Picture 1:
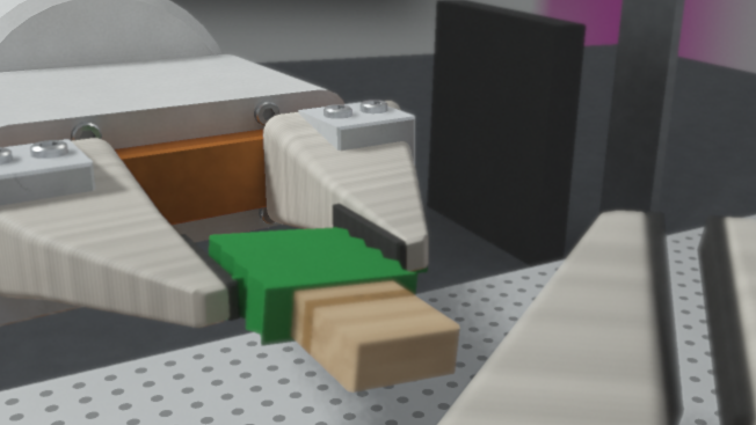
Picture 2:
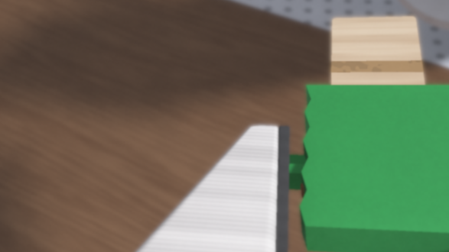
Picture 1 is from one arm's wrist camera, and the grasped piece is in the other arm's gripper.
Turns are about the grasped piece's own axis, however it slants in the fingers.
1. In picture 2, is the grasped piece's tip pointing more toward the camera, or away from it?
away
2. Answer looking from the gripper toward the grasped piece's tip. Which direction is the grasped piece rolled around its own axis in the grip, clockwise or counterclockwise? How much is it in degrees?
counterclockwise, 7.5°
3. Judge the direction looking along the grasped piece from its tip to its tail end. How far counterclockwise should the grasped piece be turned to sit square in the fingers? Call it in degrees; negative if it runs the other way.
7.5
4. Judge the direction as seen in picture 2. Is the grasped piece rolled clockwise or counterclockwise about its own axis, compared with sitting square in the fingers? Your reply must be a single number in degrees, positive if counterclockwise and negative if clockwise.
7.5
